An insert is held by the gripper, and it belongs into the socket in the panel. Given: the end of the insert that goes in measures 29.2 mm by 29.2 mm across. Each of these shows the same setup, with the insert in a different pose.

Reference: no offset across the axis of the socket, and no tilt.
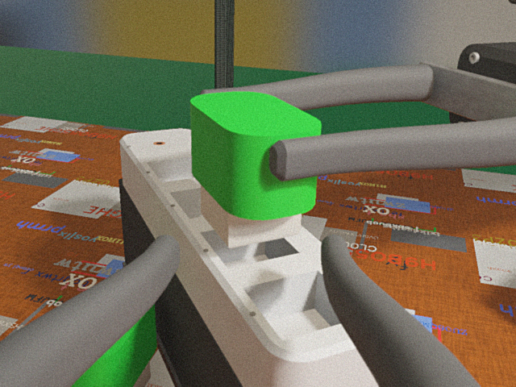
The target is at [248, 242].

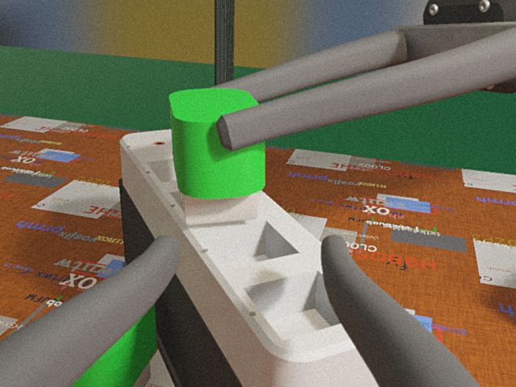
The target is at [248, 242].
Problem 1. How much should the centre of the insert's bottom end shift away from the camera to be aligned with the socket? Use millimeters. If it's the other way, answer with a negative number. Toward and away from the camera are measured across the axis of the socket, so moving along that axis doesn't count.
-23.0
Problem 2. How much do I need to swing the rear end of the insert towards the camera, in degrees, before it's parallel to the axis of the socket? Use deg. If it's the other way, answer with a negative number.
1.4
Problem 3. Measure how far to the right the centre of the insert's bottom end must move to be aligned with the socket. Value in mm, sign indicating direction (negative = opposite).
12.9
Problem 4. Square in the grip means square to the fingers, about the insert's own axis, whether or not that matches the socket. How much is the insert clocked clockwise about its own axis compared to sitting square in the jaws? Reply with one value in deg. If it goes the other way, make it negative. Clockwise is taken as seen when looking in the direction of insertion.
8.5

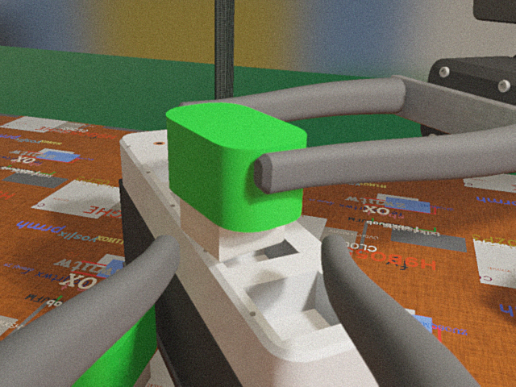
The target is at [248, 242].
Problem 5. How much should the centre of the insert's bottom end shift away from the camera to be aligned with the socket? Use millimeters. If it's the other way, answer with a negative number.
1.5
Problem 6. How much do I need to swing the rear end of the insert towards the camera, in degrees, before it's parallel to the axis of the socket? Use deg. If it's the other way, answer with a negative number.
0.0
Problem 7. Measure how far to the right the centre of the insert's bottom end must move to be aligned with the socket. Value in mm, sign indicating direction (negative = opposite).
6.7
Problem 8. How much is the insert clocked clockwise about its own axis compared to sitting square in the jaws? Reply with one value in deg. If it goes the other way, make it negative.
-6.4

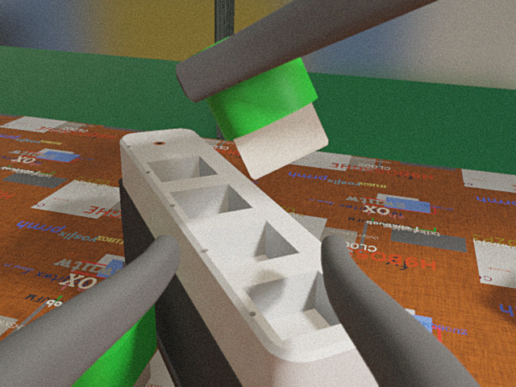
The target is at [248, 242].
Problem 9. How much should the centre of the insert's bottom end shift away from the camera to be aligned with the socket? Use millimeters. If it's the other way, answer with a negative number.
-1.1
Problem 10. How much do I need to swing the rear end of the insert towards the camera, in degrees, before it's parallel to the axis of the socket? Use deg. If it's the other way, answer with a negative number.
8.6
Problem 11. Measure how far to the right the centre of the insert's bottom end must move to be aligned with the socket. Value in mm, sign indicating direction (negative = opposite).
-12.9
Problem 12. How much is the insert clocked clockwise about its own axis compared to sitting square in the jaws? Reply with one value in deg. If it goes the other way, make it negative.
-26.8

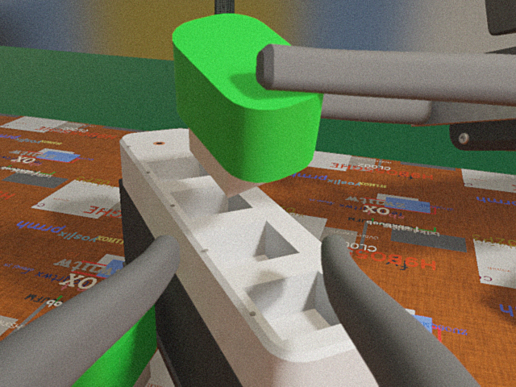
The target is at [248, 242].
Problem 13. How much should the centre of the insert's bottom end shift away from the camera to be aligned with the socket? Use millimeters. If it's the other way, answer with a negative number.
-5.7
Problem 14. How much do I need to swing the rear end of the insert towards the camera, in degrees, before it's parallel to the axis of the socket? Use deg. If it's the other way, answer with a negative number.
-21.1
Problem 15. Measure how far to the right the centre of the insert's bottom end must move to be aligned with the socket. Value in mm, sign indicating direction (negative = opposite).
3.5
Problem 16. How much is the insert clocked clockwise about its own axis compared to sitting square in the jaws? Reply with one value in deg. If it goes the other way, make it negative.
-2.6
